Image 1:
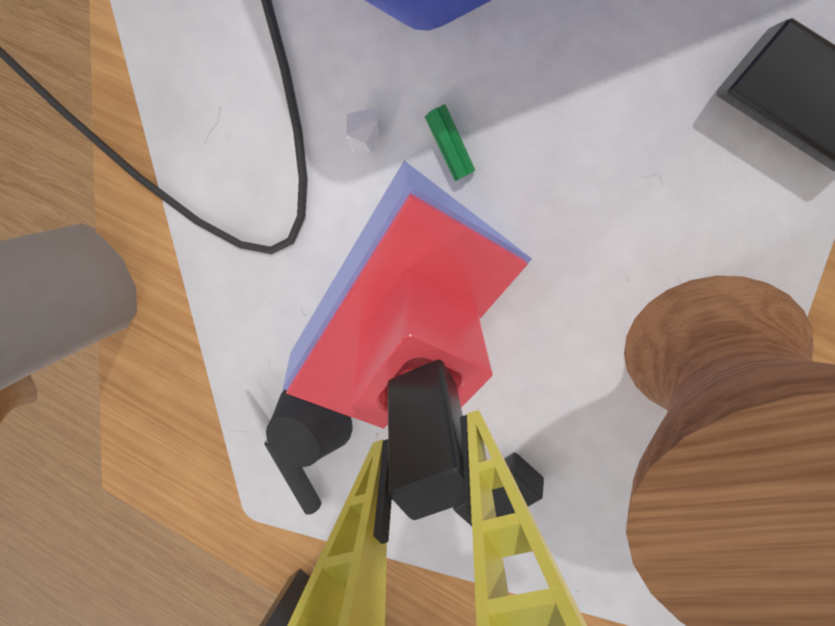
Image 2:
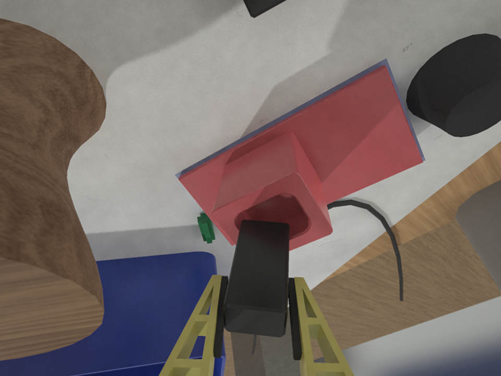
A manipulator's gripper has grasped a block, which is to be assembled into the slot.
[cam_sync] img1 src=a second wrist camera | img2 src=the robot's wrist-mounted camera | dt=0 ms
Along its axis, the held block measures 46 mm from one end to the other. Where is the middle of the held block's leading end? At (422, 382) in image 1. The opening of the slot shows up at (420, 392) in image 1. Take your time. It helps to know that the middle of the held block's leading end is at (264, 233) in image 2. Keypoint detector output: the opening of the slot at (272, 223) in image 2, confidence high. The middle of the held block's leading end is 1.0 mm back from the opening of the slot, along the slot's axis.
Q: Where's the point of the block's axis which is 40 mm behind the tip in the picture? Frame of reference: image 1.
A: (432, 479)

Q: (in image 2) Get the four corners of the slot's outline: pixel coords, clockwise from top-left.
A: (231, 217), (289, 190), (313, 228), (257, 251)

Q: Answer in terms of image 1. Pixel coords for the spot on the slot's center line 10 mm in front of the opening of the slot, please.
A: (421, 413)

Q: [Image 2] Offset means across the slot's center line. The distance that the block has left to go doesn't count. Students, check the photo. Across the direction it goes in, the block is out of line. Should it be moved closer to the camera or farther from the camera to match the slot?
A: Closer

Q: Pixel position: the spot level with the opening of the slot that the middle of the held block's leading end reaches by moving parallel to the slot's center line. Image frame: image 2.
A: (264, 231)

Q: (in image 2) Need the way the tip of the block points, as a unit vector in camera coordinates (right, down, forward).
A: [0.11, -0.55, 0.83]

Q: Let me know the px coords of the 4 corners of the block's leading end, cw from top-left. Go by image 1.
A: (388, 380), (439, 358), (454, 384), (406, 404)

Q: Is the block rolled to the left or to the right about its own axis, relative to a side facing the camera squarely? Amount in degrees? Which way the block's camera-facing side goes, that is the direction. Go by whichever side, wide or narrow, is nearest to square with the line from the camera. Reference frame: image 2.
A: left, 3°

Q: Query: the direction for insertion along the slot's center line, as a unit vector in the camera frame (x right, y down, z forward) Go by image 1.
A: [-0.03, -0.59, 0.80]

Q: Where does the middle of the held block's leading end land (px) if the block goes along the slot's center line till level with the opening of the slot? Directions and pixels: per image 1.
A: (421, 380)

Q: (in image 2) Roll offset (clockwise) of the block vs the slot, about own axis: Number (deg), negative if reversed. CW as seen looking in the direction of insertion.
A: 32

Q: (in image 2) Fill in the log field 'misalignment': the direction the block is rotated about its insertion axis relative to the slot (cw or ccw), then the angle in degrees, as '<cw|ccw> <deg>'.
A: cw 32

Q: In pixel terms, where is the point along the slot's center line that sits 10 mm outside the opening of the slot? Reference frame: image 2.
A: (272, 237)

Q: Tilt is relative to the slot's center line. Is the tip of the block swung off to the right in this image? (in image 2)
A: Yes.

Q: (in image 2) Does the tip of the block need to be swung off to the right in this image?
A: No.

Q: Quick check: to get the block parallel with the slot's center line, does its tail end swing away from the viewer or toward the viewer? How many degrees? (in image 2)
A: toward, 2°

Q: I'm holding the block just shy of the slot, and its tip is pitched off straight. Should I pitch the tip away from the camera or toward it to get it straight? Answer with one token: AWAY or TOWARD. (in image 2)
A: AWAY

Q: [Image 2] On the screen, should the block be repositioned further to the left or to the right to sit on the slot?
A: It should be repositioned further to the right.

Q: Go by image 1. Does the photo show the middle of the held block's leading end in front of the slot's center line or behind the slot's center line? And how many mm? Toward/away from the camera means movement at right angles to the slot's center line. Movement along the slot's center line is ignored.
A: in front, 6.0 mm

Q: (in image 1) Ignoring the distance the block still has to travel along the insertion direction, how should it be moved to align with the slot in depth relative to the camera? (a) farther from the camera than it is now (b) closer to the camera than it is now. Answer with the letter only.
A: a

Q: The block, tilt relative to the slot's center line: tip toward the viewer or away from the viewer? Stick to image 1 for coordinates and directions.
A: away
